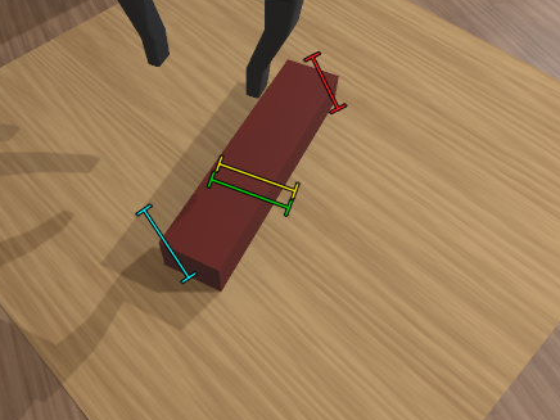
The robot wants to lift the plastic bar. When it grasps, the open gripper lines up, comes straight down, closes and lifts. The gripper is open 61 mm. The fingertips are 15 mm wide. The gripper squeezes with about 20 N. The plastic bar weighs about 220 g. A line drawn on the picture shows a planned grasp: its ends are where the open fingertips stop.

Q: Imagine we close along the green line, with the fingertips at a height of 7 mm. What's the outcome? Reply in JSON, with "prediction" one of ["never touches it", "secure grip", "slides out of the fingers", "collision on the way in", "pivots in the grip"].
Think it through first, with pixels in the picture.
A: Open fingertips: (211, 179) and (288, 207)
Way in: clear.
The fingers overlap it by 23 mm from their tips.
Width at the pads: 43 mm
Once gripped, the pads press on it head-on.
Weight: about 220 g
Center of mass: (257, 163), 21 mm horizontally from the middle of where it's gripped
The pads can hold that.
Answer: {"prediction": "secure grip"}
